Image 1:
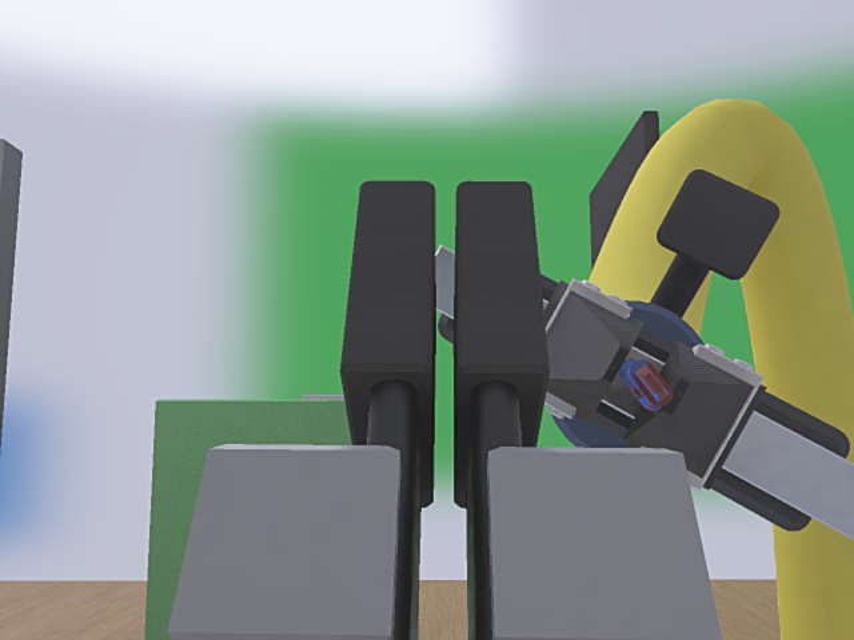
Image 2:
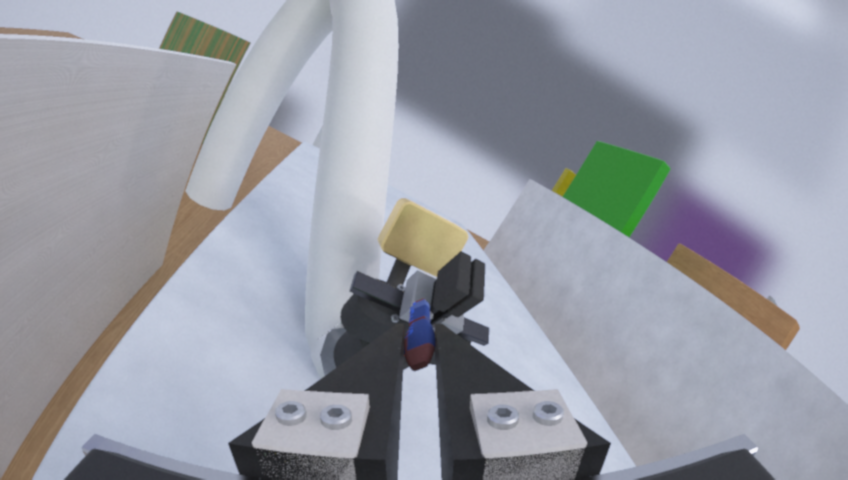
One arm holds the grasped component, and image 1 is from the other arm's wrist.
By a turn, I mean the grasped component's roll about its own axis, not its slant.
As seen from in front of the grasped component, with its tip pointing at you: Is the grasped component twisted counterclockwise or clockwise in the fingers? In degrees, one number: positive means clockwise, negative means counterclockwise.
24
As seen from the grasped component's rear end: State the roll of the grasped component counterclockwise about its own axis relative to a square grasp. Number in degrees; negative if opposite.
24
